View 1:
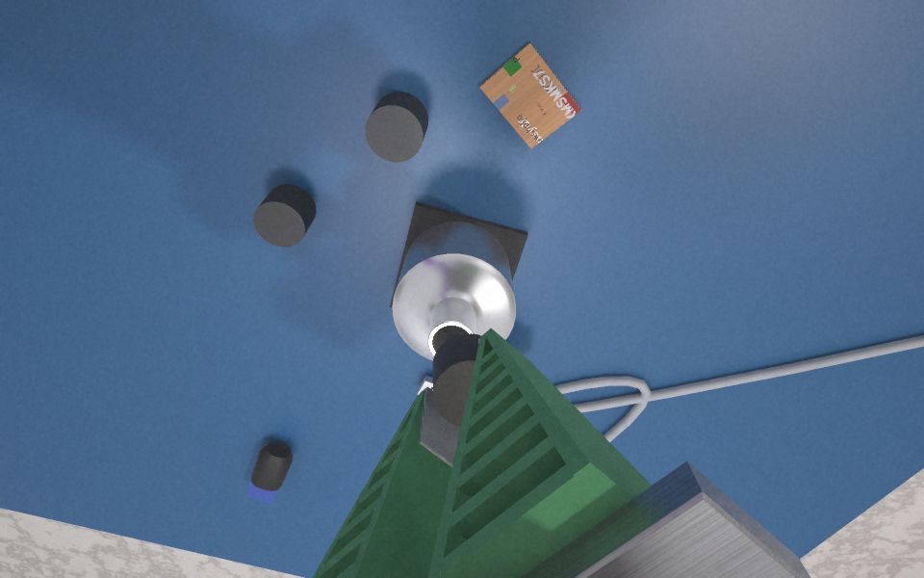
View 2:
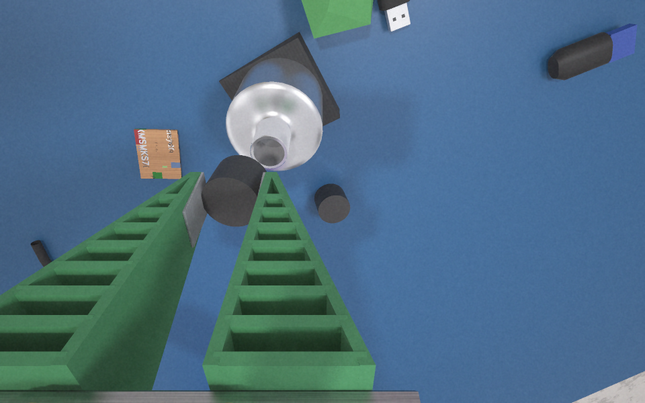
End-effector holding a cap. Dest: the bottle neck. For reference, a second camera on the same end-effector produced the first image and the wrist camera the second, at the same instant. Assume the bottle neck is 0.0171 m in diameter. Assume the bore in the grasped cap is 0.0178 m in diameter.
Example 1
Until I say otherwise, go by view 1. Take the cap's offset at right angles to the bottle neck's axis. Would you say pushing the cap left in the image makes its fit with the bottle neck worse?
No
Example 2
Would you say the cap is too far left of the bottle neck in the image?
No
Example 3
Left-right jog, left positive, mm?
6 mm
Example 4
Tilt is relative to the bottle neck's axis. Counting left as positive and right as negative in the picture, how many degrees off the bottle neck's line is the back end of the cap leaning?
-5°
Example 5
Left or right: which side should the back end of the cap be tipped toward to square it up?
Left
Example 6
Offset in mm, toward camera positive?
6 mm
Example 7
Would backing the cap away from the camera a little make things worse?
No
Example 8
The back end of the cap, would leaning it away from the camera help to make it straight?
Yes
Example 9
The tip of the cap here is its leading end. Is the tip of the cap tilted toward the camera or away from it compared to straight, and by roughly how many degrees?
Away from the camera, 4°
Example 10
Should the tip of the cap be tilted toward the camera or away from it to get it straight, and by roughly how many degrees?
Toward the camera, 4°
